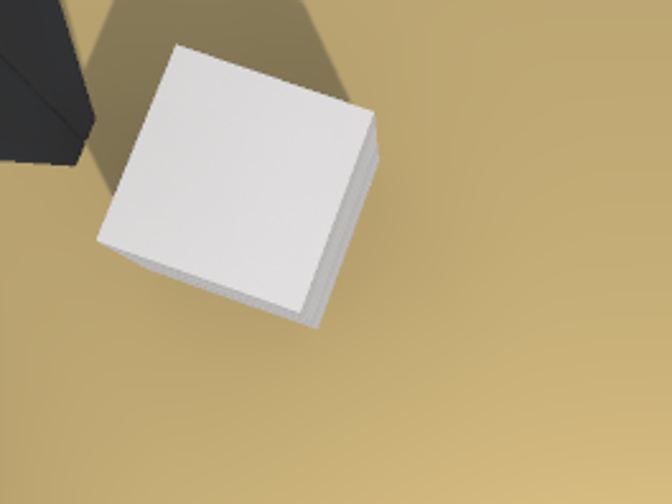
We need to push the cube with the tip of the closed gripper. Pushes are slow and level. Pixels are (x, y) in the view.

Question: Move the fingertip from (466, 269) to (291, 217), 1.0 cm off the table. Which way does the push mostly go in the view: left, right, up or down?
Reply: left

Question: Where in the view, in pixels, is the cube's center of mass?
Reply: (251, 196)

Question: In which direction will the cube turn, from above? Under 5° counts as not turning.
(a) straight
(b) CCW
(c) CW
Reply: a
